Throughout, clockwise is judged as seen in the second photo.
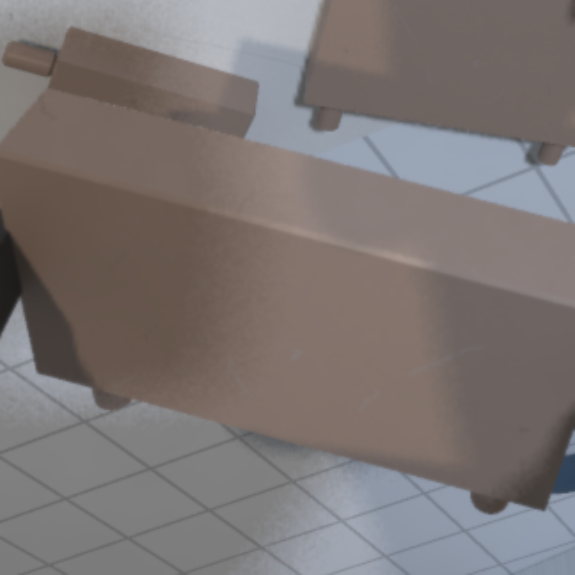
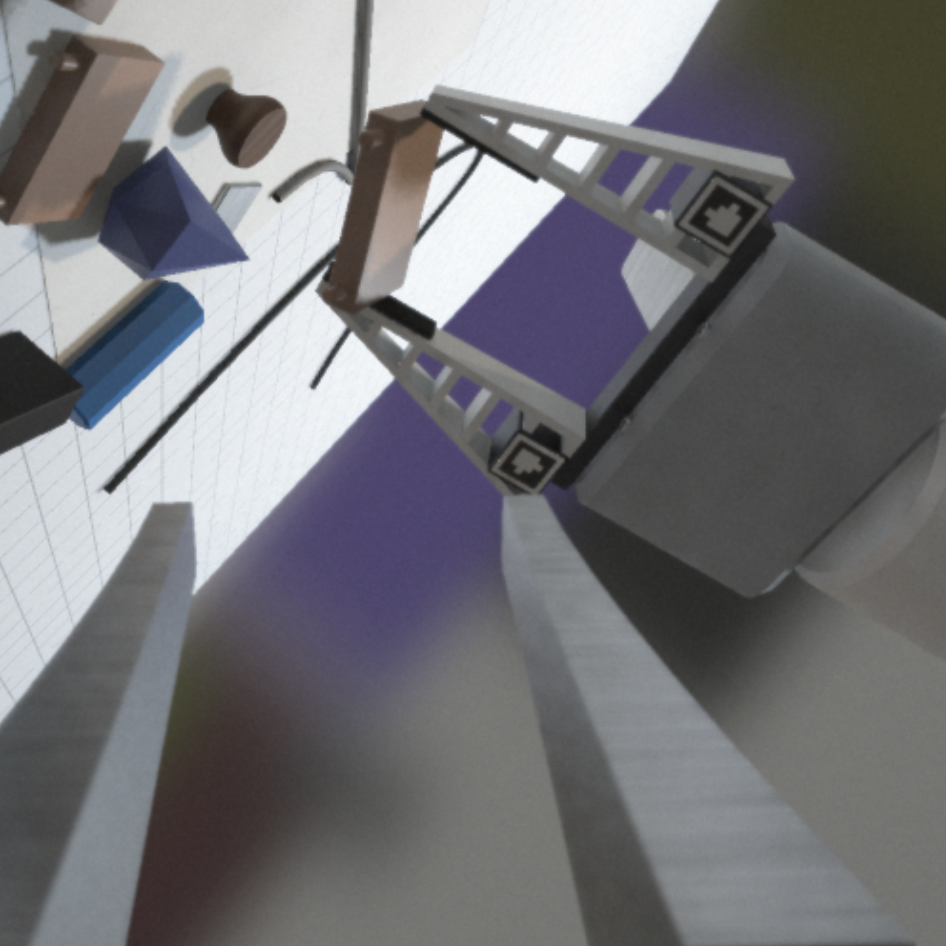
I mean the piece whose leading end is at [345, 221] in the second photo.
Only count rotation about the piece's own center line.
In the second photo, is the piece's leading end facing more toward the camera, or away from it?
Toward

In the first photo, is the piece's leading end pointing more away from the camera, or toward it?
Away

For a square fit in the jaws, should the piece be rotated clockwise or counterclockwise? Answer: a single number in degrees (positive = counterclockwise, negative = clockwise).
-17
